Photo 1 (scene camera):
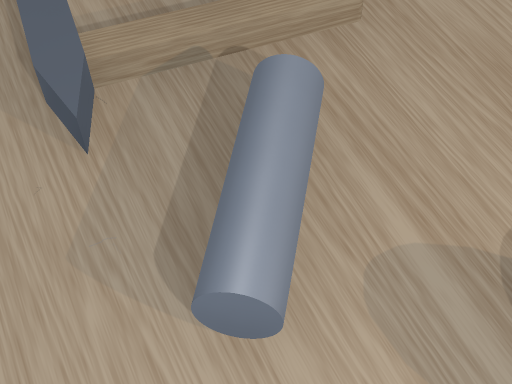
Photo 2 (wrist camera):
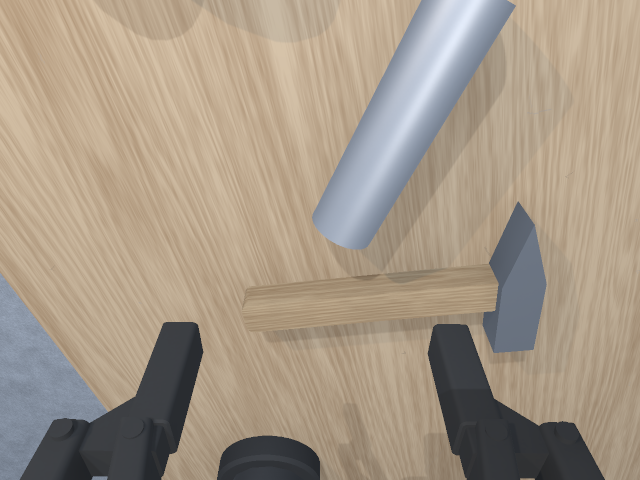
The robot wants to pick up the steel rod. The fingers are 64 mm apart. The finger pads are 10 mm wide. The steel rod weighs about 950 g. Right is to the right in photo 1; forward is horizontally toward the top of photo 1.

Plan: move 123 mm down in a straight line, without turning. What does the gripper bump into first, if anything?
The steel rod
